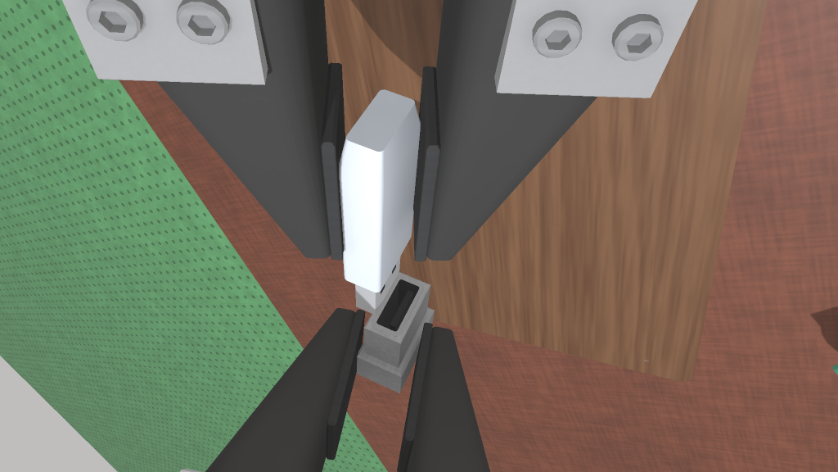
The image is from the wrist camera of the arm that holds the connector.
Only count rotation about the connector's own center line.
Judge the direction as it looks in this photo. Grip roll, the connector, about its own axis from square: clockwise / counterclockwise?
Clockwise

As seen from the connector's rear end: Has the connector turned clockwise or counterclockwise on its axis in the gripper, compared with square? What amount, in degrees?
Clockwise, 25 deg
